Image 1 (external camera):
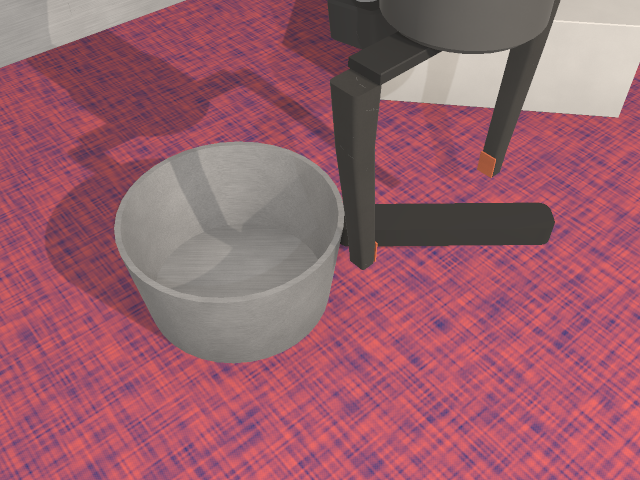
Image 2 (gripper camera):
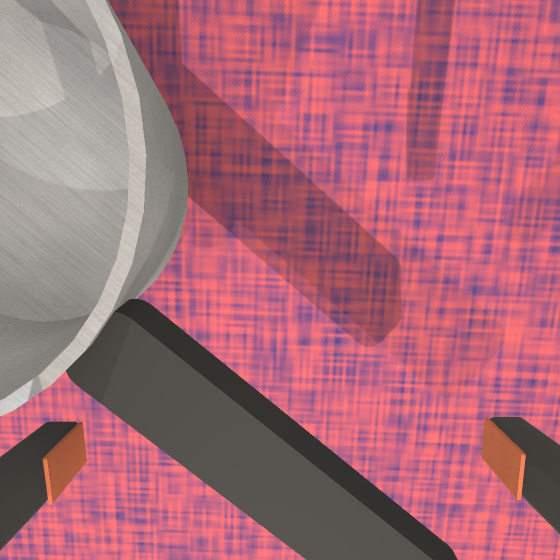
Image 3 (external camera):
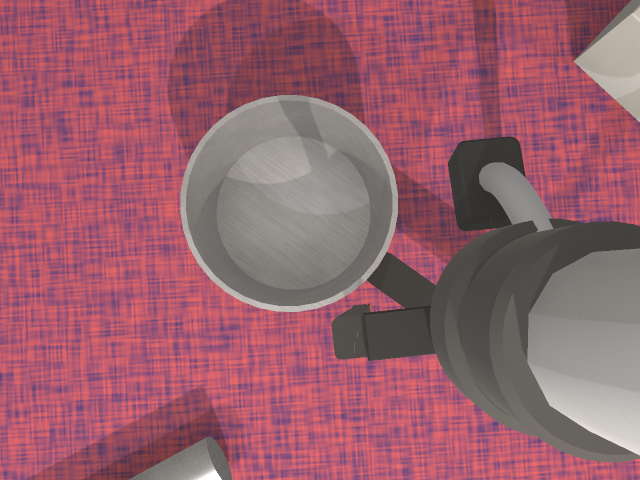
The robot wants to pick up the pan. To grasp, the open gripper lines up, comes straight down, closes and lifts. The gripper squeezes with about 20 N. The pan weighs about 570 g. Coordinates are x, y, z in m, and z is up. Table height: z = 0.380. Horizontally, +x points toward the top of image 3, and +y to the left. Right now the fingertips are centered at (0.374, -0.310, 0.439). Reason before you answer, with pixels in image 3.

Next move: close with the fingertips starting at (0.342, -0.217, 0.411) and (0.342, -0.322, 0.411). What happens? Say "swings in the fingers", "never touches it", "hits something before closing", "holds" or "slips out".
Open fingertips: (304, 349) and (462, 349)
Their height above the table: 0.031 m
Way in: a finger hits the pan at (476, 357).
Answer: hits something before closing
